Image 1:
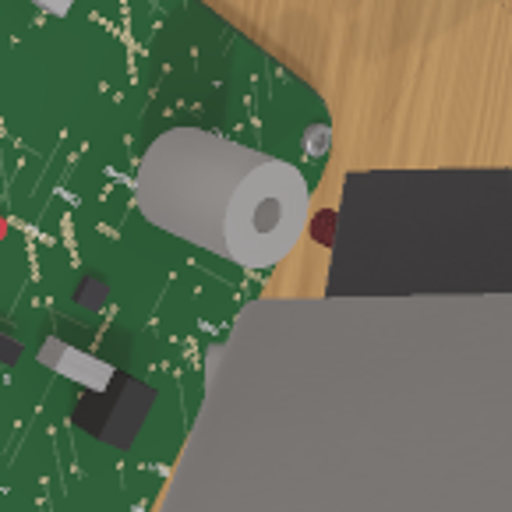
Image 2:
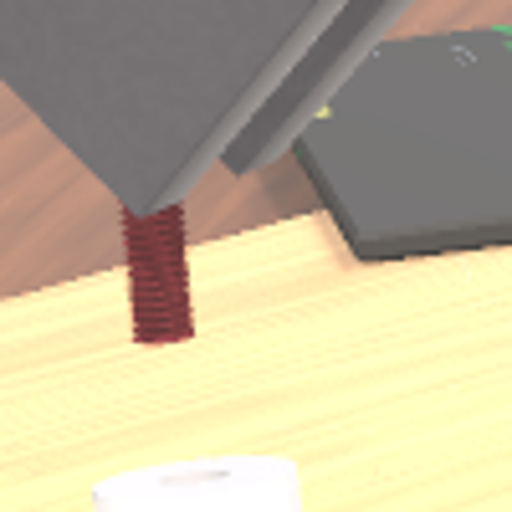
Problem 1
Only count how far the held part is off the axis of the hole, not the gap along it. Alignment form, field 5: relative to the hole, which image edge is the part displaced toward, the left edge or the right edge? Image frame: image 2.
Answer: Left edge
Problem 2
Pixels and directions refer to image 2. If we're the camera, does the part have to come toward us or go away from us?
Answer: away from us
